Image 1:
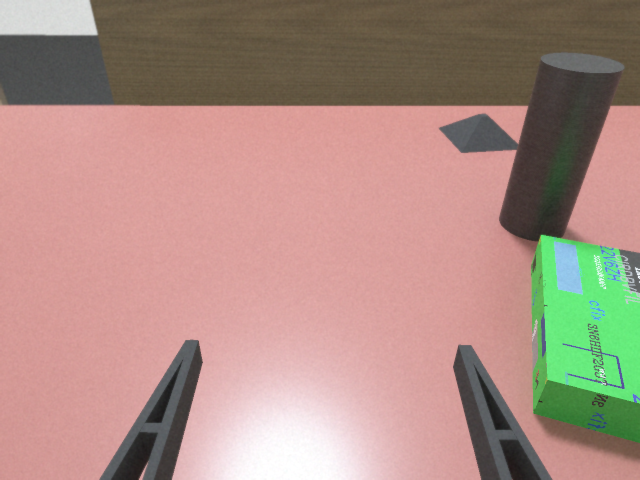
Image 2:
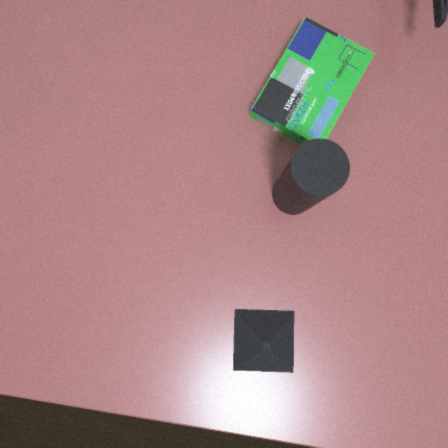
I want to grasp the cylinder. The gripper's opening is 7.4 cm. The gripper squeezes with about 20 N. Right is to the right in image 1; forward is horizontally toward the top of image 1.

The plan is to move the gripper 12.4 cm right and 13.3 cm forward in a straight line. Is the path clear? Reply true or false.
false
